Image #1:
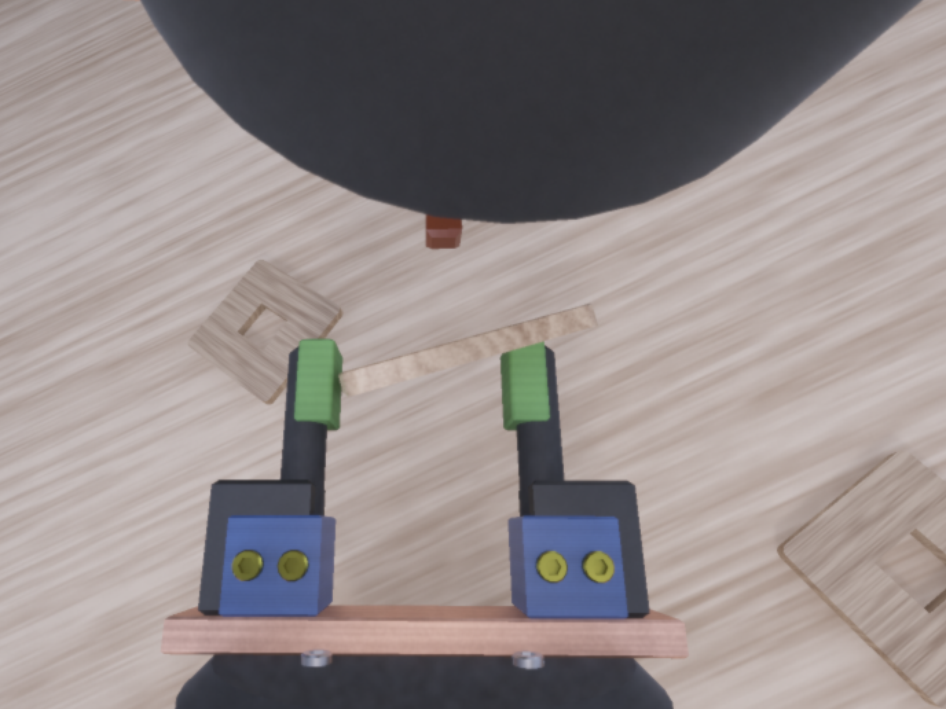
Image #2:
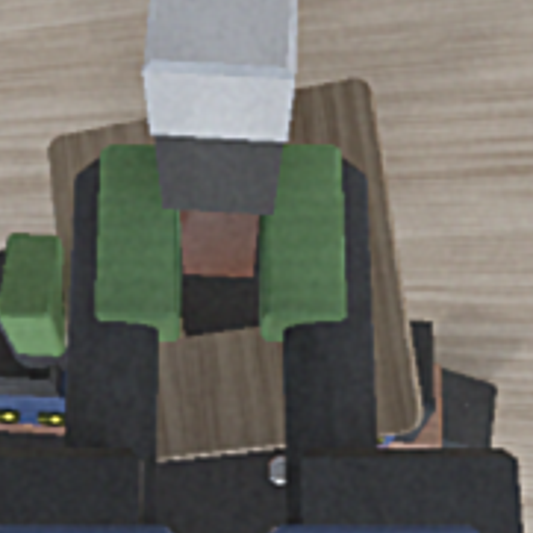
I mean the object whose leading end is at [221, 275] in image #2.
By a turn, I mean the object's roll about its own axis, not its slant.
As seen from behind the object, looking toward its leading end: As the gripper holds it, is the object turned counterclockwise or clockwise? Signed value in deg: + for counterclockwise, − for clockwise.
-11
